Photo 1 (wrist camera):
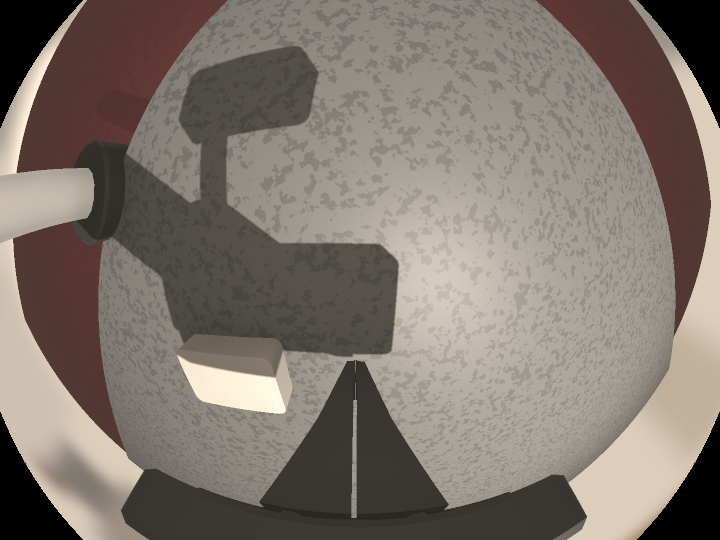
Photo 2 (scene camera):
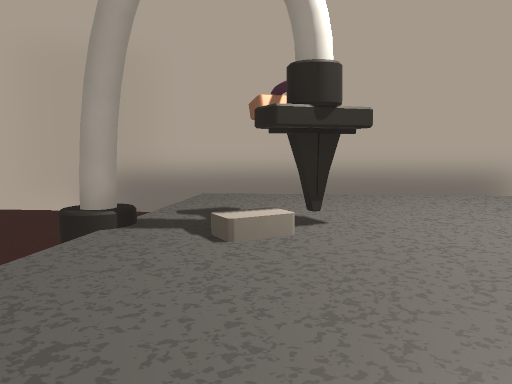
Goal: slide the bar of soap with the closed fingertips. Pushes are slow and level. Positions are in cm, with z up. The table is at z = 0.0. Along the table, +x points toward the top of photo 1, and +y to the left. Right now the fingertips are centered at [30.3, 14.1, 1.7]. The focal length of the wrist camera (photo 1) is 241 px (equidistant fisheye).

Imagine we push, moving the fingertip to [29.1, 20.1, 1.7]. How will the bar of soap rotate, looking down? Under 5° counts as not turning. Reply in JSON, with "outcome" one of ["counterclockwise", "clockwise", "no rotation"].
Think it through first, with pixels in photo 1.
The push goes from [355, 369] to [264, 377].
In photo 1, it goes mostly left.
The center of mass is at [233, 373]. Projected to the push's height, it's at [231, 378].
The push's line passes through the center of mass.
Pushing left, through the center of mass, slides it with almost no turn.
Answer: {"outcome": "no rotation"}

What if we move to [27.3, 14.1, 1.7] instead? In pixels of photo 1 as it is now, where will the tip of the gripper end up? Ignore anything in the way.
[356, 402]

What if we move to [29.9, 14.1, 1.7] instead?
[355, 373]
